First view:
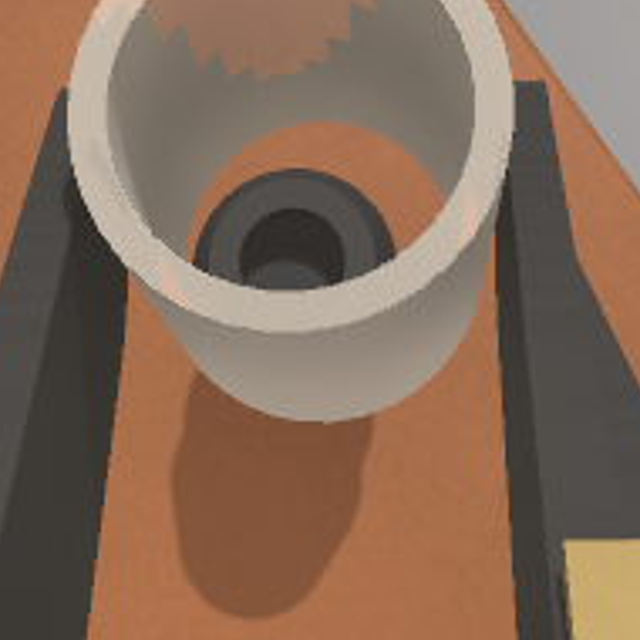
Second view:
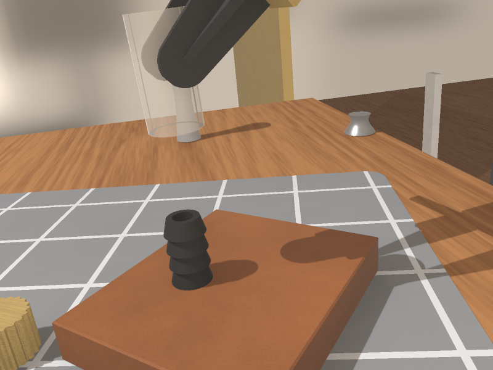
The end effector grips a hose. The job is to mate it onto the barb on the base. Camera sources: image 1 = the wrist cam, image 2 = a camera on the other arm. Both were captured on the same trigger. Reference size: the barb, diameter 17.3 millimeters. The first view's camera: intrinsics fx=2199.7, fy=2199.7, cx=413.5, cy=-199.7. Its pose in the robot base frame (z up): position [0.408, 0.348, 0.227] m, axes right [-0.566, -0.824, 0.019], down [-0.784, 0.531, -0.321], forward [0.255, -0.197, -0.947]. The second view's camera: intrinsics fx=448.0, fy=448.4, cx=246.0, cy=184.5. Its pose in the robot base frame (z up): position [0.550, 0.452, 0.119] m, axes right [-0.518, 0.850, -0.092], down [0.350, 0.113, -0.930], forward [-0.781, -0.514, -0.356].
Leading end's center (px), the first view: (321, 254)
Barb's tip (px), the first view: (292, 261)
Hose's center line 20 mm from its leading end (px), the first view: (309, 194)
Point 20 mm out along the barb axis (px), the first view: (283, 227)
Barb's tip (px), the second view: (182, 216)
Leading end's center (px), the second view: (176, 129)
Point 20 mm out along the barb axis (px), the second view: (175, 168)
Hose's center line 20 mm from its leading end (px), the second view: (166, 75)
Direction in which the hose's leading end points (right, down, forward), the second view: [0.13, 0.91, 0.38]
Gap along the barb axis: 3.41 cm
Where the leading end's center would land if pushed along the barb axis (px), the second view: (189, 211)
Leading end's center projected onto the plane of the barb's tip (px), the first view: (330, 307)
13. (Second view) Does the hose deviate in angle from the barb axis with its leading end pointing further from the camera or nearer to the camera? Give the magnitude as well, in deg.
Further, 1°
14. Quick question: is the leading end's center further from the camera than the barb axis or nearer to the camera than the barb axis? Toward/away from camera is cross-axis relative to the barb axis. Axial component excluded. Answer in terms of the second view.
Further
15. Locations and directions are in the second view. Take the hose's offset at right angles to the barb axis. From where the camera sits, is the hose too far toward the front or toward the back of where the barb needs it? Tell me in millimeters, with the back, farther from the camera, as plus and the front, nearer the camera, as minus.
+3.9 mm
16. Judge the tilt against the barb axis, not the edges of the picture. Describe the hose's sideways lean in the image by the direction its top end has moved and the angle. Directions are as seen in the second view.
Left, 2°
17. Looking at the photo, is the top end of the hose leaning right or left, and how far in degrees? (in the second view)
Left, 2°
